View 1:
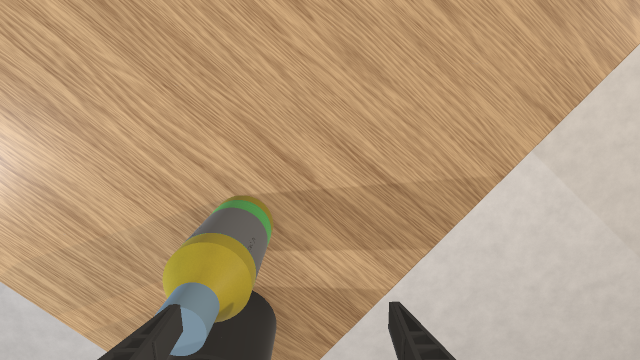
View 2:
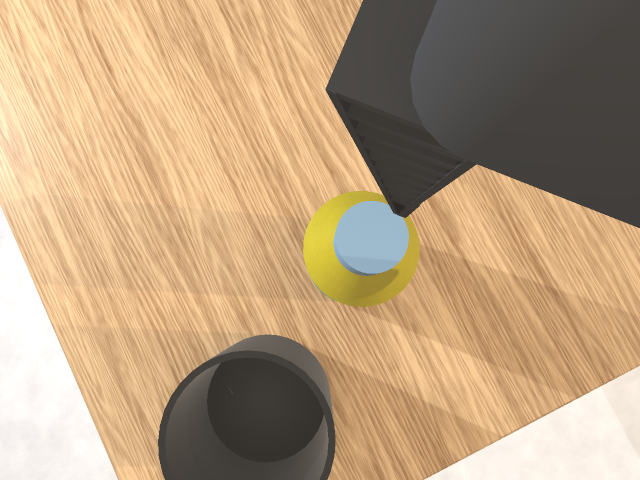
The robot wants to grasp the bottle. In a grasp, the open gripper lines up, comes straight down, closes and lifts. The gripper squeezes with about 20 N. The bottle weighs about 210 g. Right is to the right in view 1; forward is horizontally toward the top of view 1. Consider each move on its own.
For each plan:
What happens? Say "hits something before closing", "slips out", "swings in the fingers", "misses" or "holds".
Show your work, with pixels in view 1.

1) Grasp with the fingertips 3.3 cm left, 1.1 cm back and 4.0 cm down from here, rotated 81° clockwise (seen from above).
Open fingertips: [215, 214] and [250, 358]
Their height above the table: 12.2 cm
Way in: clear.
The fingers overlap it by 0.2 cm from their tips.
They meet a corner or a slope.
That's too steep for friction to hold.
Answer: slips out

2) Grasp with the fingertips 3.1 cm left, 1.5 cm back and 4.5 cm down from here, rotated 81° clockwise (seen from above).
Open fingertips: [222, 217] and [256, 357]
Their height above the table: 11.7 cm
Way in: clear.
The fingers overlap it by 0.4 cm from their tips.
They meet a corner or a slope.
That's too steep for friction to hold.
Answer: slips out

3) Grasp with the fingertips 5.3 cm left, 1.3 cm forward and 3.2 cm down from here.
Open fingertips: [104, 259] and [279, 257]
Their height above the table: 13.0 cm
Way in: clear.
Between the pads: nothing. They close 0.8 cm to the side of it.
Answer: misses
